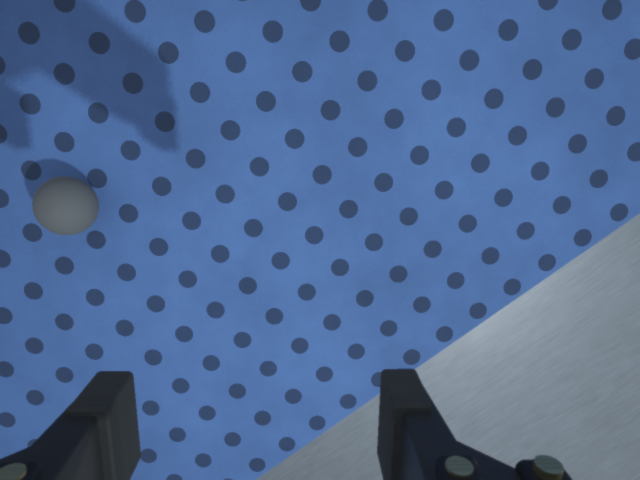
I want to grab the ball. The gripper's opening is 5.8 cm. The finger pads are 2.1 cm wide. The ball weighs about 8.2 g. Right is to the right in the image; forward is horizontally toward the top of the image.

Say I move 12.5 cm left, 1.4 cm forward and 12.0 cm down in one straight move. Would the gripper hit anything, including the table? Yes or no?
No

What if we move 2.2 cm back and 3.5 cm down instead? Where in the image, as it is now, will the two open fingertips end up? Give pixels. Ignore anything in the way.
(180, 408) and (359, 406)
